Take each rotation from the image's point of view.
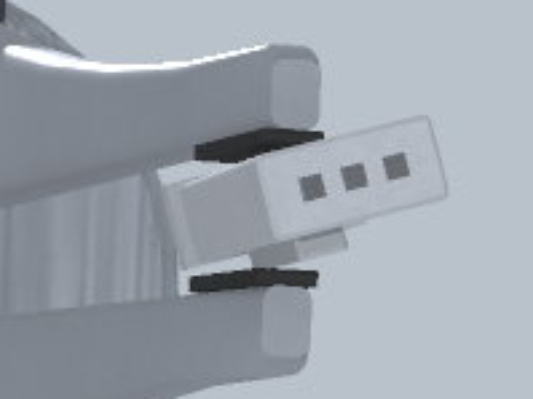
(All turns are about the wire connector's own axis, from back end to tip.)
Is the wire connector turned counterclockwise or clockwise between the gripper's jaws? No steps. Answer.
Counterclockwise
